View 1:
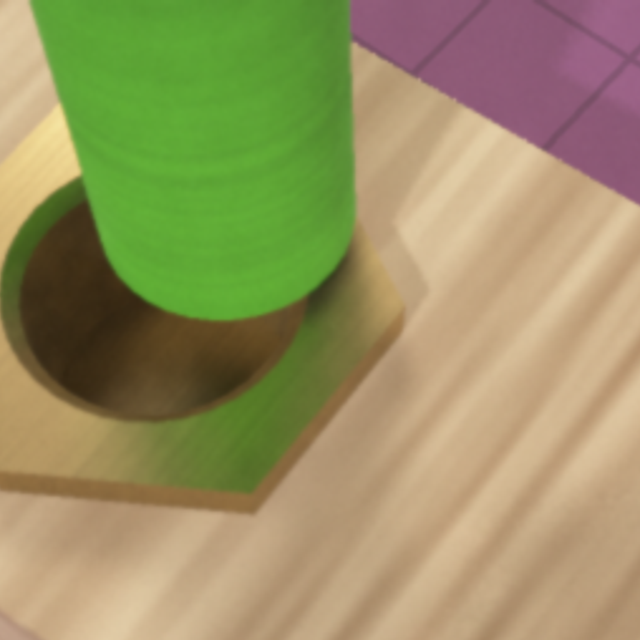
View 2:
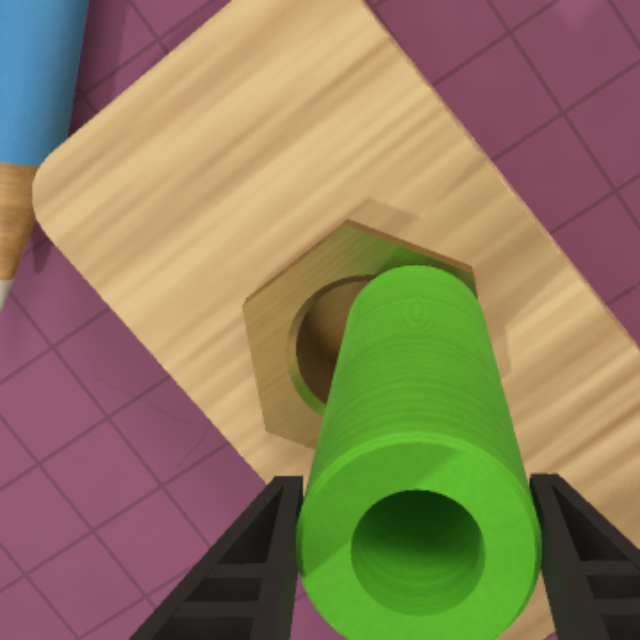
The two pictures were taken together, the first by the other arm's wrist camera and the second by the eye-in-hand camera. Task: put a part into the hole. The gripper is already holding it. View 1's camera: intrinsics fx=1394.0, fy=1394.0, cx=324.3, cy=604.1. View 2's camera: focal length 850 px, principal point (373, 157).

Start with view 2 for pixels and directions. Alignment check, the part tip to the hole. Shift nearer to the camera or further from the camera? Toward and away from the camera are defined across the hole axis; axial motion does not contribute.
further

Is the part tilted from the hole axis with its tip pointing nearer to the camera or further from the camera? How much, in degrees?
2 deg further

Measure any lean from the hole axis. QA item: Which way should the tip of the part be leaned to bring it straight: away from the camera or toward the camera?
The tip should be leaned 2° toward the camera.

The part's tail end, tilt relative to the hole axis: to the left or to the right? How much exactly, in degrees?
1 deg left

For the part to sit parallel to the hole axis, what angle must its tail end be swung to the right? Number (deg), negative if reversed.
+1
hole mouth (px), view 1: (153, 284)
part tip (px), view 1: (227, 210)
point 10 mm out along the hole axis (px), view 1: (140, 226)
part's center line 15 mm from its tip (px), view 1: (210, 108)
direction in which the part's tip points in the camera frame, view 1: [0.04, 0.38, 0.92]
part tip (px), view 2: (416, 333)
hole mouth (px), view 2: (367, 354)
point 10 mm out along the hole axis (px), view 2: (365, 375)
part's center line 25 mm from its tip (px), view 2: (416, 384)
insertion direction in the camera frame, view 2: [0.03, -0.17, 0.99]
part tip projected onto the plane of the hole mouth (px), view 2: (416, 329)
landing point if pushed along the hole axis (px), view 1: (229, 223)
